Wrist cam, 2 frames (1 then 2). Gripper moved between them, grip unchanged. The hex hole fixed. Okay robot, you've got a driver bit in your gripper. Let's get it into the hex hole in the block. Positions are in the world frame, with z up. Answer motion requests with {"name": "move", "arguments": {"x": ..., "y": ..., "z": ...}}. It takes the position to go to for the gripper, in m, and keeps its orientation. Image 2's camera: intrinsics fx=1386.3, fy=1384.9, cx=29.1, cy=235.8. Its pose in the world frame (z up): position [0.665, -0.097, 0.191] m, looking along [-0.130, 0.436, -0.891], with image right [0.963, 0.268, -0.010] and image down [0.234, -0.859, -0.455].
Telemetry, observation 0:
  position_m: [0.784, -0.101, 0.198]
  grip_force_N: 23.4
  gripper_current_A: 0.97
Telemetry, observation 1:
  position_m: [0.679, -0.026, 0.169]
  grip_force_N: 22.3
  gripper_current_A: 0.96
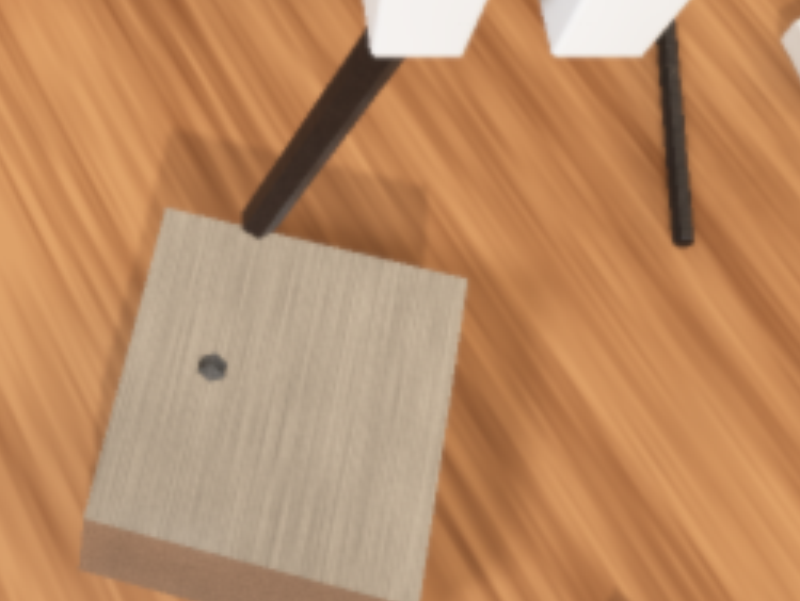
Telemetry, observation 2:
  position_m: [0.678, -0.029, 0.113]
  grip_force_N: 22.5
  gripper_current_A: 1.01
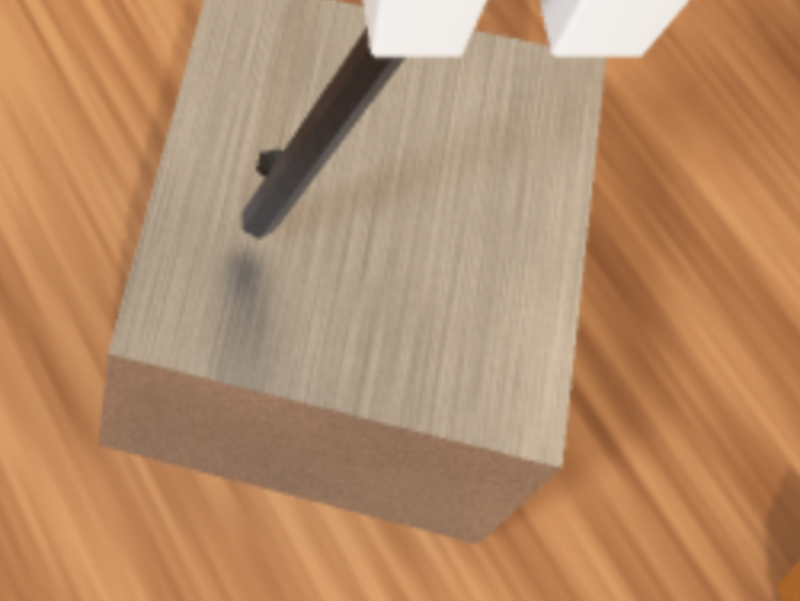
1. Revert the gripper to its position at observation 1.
{"name": "move", "arguments": {"x": 0.679, "y": -0.026, "z": 0.169}}
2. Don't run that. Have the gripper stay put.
{"name": "move", "arguments": {"x": 0.678, "y": -0.029, "z": 0.113}}
